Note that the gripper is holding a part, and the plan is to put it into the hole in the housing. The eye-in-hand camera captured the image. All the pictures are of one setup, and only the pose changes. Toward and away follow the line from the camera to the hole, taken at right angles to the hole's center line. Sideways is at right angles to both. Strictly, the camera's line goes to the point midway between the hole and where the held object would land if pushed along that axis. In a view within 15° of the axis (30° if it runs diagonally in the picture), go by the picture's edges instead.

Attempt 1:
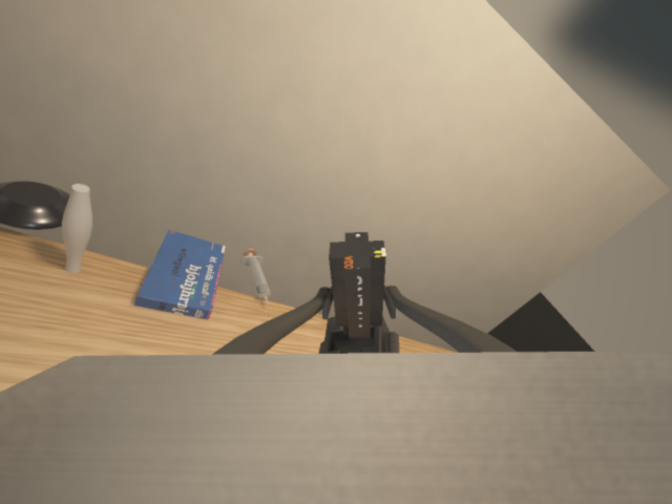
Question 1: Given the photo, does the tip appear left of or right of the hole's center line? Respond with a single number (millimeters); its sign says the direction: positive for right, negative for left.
9.4
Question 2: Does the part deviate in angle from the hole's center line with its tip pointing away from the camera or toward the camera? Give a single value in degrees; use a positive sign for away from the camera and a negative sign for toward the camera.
8
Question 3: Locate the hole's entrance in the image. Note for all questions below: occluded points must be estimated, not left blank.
(351, 337)
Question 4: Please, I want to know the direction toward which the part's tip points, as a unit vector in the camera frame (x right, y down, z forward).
[0.06, 0.76, 0.65]

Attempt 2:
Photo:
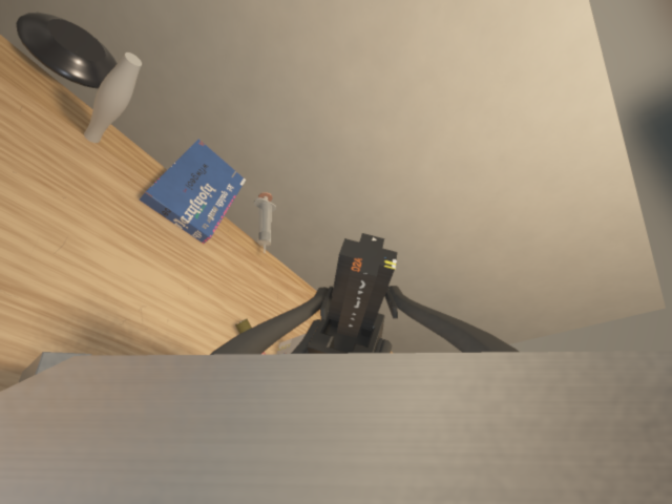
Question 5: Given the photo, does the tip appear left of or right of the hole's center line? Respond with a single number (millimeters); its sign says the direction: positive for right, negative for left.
2.0
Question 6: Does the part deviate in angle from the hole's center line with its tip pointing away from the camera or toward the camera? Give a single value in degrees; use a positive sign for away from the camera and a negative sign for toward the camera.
3
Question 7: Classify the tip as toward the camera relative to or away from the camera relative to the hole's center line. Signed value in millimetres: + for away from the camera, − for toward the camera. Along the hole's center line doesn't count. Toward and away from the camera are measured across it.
2.6
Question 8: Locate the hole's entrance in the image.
(347, 329)
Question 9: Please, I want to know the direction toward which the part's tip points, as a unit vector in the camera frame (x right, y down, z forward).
[-0.12, 0.71, 0.70]

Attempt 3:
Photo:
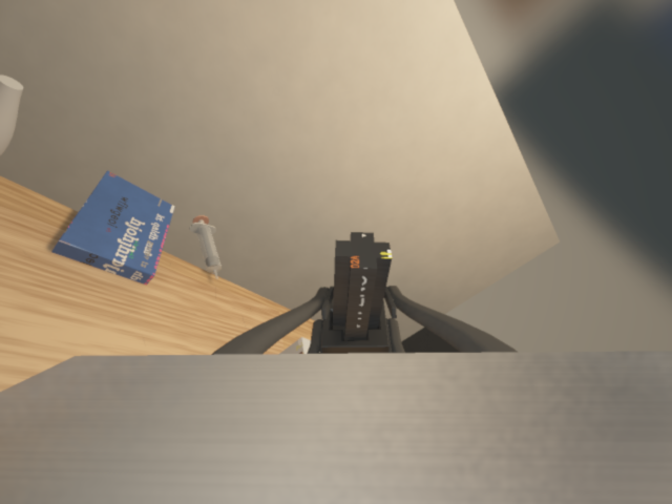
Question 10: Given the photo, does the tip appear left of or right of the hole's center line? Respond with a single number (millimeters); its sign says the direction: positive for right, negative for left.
0.3
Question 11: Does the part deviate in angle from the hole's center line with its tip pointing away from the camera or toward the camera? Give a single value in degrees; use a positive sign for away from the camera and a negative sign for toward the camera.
0
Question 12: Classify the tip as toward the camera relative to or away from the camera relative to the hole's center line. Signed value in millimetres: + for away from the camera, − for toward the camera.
-0.7
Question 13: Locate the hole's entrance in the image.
(354, 318)
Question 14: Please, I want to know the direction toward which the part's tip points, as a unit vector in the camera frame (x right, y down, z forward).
[-0.03, 0.76, 0.65]

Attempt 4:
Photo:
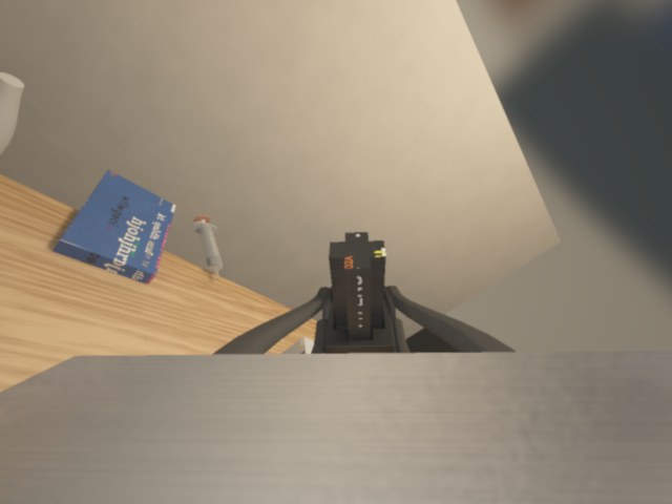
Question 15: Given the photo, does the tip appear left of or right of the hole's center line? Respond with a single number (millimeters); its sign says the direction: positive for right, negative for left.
0.0
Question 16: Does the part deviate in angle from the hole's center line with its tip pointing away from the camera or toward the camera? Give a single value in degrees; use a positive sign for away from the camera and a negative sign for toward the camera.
0
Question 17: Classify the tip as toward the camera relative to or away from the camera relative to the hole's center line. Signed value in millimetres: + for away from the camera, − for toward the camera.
0.0
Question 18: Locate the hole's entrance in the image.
(358, 318)
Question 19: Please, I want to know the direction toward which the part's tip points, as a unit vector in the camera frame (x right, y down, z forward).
[0.06, 0.76, 0.65]

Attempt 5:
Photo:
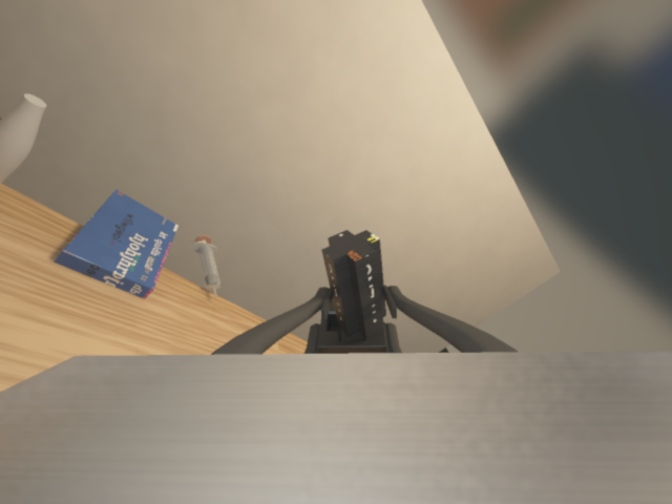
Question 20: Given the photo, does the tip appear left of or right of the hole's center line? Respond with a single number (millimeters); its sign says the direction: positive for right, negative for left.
5.8
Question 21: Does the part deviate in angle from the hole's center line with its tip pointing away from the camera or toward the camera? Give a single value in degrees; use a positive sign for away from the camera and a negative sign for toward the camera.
1
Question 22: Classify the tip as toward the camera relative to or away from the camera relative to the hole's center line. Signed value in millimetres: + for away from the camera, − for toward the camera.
-1.3
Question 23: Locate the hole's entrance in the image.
(351, 320)
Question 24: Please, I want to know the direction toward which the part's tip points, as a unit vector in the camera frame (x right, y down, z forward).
[0.15, 0.82, 0.56]

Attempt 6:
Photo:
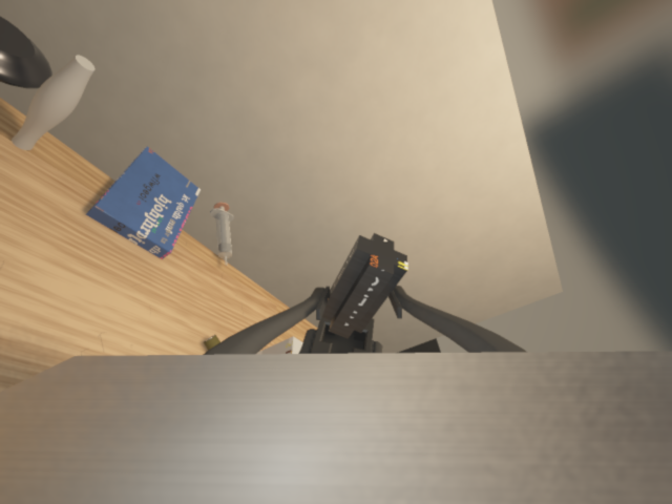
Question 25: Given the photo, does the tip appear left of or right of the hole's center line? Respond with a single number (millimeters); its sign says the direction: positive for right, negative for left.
-2.9
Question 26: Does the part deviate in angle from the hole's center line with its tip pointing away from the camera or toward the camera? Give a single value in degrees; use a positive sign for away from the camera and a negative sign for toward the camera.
-3
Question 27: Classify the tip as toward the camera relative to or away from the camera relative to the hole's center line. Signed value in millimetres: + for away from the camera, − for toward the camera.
-5.3
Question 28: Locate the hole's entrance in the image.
(344, 335)
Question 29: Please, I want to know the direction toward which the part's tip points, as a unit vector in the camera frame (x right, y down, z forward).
[-0.36, 0.71, 0.60]

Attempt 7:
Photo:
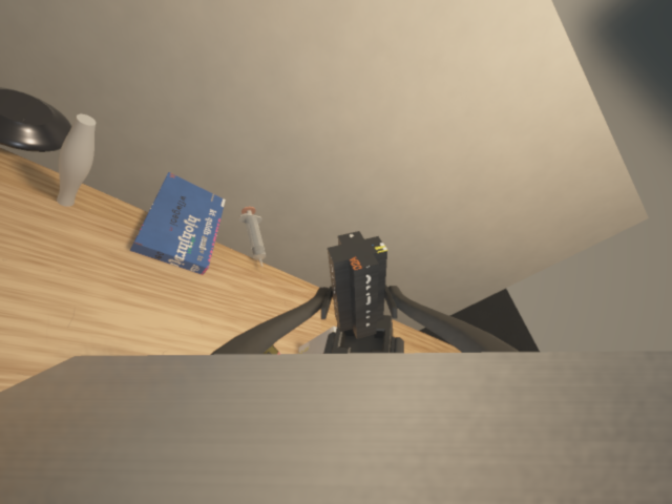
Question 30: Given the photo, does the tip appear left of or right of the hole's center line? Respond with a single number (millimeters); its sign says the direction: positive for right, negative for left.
1.2
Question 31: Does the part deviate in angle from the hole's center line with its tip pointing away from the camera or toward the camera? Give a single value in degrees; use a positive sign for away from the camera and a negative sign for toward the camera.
-5
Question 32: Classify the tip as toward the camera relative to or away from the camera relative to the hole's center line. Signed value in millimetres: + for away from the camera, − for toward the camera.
-1.5
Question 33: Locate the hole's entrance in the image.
(361, 338)
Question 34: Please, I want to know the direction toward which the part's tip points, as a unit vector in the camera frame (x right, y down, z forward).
[0.06, 0.76, 0.65]
